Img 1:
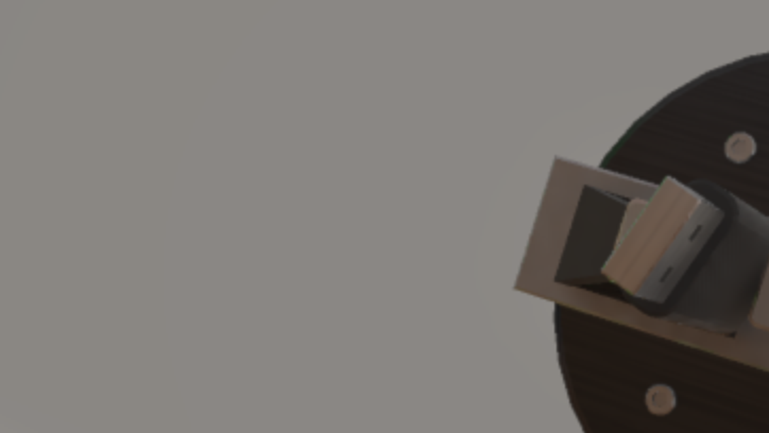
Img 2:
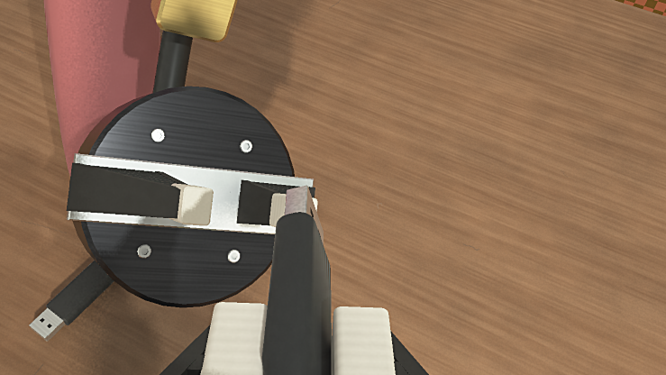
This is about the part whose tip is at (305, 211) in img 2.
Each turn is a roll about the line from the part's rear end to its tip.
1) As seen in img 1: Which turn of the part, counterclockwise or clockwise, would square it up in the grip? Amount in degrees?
Counterclockwise, 18 degrees

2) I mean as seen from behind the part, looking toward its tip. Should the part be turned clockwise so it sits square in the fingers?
Yes

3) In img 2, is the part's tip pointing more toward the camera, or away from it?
Away
